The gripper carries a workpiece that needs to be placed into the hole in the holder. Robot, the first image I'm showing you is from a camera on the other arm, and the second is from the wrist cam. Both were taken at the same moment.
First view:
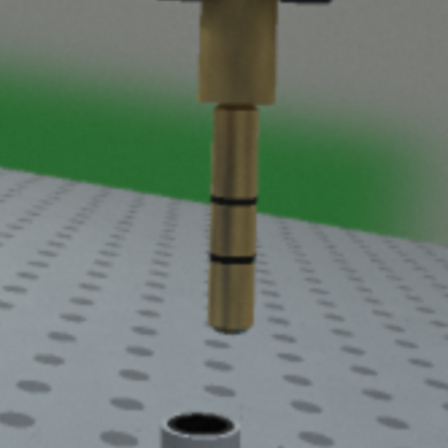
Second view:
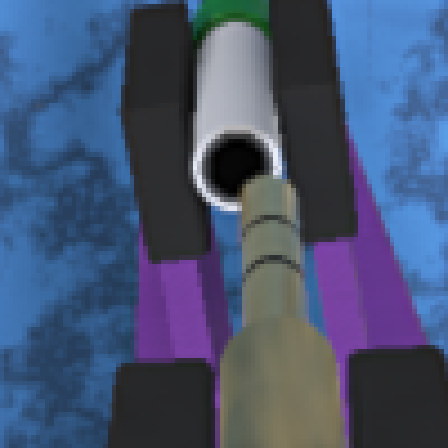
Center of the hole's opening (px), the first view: (200, 424)
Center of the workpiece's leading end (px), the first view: (230, 329)
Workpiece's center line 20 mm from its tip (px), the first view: (234, 176)
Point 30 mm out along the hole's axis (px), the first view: (207, 186)
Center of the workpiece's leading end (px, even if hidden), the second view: (268, 198)
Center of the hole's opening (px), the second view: (237, 167)
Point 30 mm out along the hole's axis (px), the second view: (238, 313)
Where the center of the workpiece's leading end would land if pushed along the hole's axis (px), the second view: (265, 150)
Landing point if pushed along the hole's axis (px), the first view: (228, 421)
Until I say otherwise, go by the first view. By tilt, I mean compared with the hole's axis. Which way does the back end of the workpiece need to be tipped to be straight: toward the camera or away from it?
The back end needs to be tipped away from the camera.
